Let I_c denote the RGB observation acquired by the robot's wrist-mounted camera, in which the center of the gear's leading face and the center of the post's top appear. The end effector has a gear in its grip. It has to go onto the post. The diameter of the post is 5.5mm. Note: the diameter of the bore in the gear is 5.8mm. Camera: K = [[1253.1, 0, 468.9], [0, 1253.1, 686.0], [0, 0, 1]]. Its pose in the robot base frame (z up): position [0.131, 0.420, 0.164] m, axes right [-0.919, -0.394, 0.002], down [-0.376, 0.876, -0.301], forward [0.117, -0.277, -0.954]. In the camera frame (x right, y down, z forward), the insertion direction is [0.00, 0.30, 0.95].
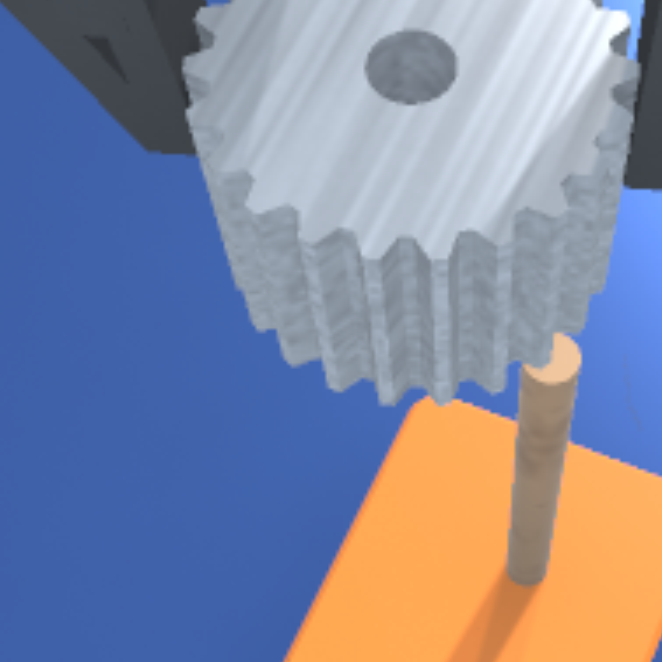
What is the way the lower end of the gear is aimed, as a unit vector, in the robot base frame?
[0.00, 0.00, -1.00]

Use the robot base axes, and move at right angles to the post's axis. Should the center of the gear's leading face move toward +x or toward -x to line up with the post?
-x

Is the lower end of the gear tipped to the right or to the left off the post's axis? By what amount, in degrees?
0 deg

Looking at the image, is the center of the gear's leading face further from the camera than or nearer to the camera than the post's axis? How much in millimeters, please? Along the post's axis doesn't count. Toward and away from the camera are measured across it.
nearer, 4 mm

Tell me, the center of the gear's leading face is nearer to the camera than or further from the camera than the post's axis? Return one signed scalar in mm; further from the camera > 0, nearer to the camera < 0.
-4

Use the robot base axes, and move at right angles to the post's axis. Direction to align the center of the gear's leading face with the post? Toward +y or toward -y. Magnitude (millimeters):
-y, 8 mm
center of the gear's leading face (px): [420, 238]
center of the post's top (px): [551, 357]
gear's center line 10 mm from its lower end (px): [415, 143]
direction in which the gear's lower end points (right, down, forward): [0.00, 0.30, 0.95]
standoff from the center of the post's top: 22 mm
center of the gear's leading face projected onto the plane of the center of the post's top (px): [429, 390]
